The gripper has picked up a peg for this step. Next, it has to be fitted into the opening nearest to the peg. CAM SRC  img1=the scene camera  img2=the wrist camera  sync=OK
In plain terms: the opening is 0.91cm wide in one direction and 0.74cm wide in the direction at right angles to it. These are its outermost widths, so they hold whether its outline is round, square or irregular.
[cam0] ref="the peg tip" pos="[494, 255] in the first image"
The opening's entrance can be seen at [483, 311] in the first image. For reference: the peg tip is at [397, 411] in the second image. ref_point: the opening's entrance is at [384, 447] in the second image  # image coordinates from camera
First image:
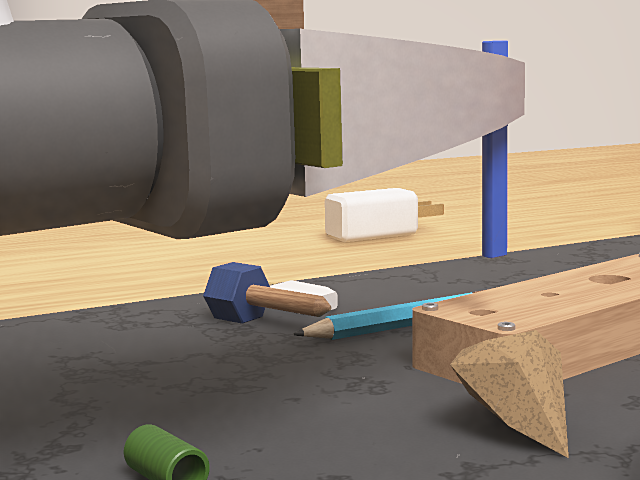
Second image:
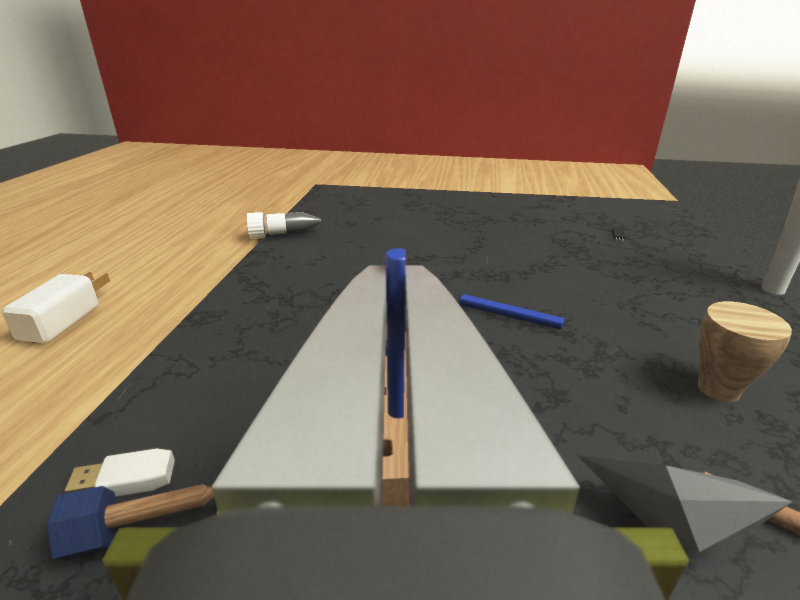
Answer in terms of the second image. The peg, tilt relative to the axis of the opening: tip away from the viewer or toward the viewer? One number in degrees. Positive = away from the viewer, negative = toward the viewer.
1
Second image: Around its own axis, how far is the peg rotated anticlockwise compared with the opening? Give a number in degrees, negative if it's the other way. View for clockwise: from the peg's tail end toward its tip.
-3
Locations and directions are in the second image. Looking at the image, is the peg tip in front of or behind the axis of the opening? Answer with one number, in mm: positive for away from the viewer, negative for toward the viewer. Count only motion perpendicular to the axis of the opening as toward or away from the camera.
-0.4
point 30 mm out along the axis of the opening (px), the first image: [484, 220]
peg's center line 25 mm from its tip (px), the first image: [494, 177]
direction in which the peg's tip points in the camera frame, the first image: [0.03, 0.98, 0.20]
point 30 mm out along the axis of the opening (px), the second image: [383, 389]
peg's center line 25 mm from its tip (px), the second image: [398, 359]
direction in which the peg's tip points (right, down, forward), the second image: [0.00, 0.86, 0.51]
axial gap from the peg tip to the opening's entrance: 19.4 mm
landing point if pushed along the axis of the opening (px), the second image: [397, 447]
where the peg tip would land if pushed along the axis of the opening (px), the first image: [494, 315]
